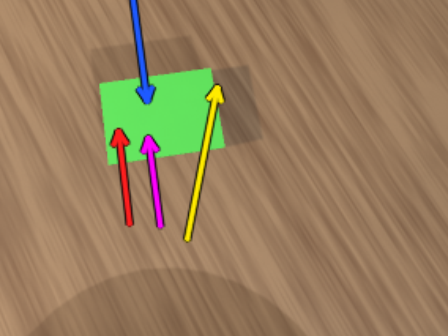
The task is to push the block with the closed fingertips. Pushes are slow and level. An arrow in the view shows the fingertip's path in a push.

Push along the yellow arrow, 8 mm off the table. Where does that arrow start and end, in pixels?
From (187, 239) to (217, 87)

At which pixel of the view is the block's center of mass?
(160, 117)

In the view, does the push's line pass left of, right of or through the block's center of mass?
Right of it

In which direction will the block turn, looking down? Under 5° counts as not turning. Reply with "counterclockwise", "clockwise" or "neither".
counterclockwise
